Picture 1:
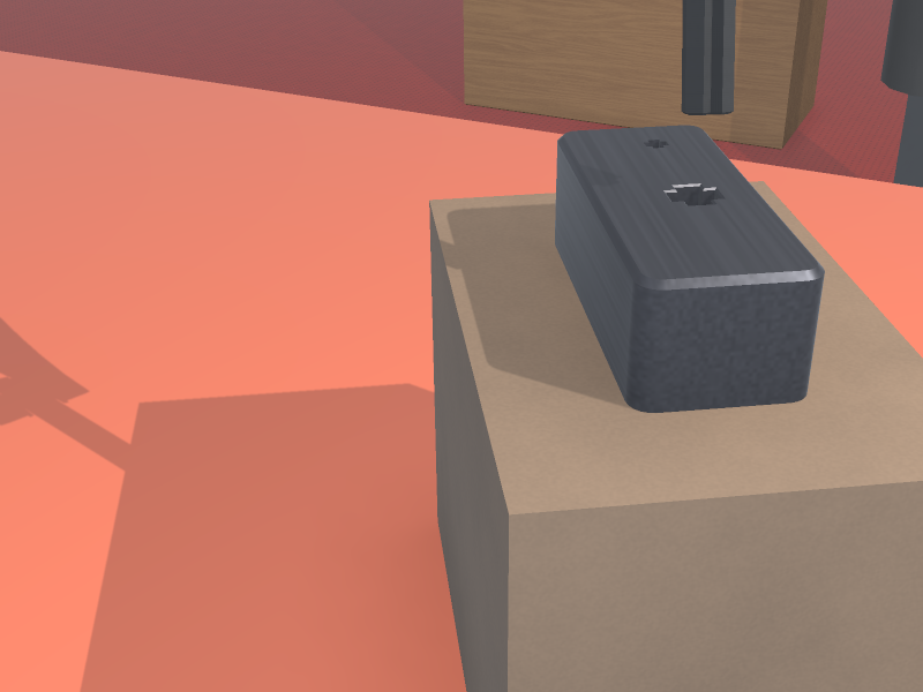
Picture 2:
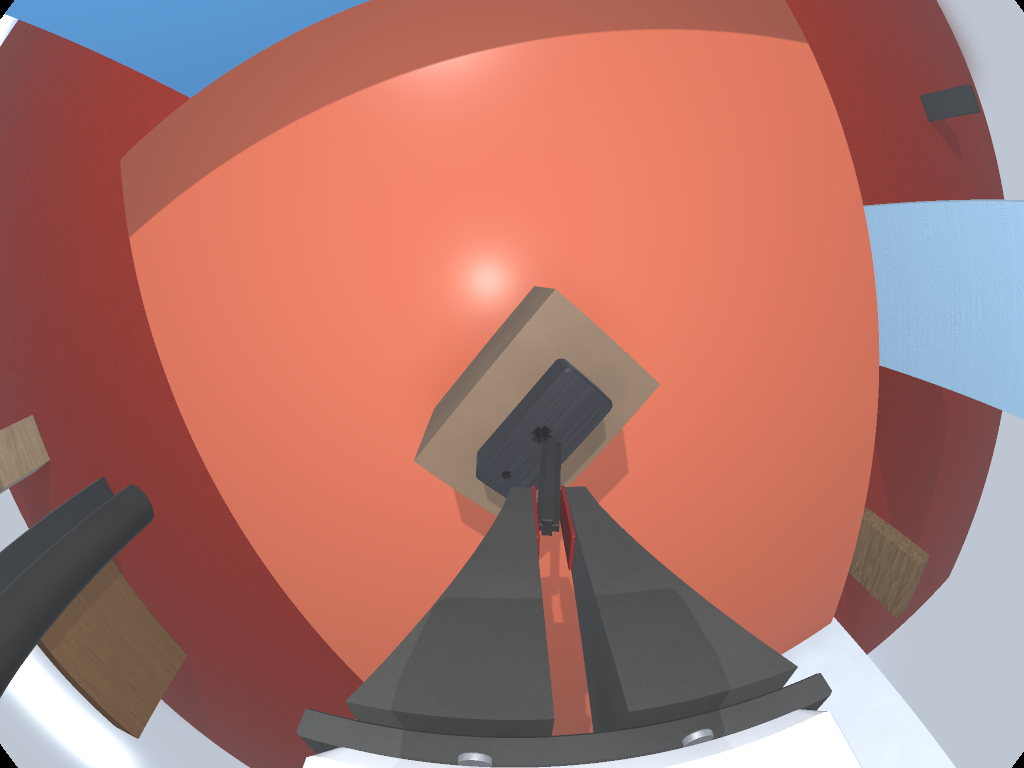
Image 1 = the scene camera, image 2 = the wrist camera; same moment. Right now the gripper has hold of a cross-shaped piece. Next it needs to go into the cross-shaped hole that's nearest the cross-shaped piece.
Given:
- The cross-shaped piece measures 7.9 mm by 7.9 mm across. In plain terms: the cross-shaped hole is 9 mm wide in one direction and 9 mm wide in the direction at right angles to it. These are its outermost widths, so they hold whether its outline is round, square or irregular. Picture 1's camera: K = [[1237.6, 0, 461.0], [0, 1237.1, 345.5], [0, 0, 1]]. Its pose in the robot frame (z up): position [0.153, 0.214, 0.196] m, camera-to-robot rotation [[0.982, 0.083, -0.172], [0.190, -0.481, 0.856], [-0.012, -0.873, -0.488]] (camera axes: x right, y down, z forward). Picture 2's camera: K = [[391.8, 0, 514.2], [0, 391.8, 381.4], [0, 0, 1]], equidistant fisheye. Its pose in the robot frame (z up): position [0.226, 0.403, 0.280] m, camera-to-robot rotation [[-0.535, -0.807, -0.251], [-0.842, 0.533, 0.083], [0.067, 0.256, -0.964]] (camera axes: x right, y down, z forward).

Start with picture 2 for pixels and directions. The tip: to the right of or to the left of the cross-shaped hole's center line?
Right
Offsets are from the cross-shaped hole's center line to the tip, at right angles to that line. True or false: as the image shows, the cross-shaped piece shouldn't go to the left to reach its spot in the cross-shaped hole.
False
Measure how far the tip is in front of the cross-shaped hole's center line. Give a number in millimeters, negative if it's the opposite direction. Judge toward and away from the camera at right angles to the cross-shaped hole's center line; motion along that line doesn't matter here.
1.6
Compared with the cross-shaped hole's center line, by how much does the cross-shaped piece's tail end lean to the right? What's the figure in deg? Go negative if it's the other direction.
-13.0
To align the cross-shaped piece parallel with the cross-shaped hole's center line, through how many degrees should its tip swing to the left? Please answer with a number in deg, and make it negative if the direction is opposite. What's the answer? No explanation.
13.0
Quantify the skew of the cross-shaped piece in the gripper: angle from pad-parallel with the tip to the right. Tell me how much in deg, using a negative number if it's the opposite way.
6.0
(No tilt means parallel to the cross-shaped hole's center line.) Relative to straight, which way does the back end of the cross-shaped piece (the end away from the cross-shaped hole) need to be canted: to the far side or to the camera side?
Camera side
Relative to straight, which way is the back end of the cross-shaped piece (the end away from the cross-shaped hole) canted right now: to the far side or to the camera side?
Far side
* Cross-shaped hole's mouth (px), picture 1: [694, 194]
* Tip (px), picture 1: [707, 113]
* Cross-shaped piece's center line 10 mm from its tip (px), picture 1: [708, 52]
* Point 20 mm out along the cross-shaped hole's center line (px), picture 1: [703, 83]
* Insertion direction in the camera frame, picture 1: [0.01, 0.87, 0.49]
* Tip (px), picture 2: [551, 444]
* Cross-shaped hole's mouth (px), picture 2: [542, 435]
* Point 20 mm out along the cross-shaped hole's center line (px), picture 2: [548, 454]
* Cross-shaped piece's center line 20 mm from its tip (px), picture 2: [550, 474]
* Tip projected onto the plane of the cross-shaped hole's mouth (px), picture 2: [546, 430]
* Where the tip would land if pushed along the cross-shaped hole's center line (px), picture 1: [699, 201]
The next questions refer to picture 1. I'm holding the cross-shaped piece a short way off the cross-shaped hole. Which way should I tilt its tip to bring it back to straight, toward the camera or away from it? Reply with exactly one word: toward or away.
away
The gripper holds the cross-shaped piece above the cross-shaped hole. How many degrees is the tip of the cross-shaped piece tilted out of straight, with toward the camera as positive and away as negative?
+14.3°
